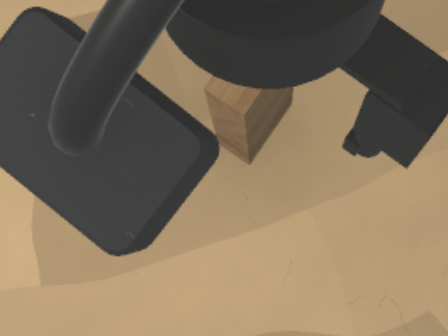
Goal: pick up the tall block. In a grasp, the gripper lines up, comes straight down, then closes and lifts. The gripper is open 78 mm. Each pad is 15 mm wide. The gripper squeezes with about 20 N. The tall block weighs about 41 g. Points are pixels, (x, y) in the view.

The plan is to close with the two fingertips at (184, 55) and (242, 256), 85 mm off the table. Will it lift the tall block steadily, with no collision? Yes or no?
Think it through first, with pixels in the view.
Way in: clear.
The fingers overlap it by 41 mm from their tips.
They only catch its edge, so the first finger pushes it aside.
Answer: No
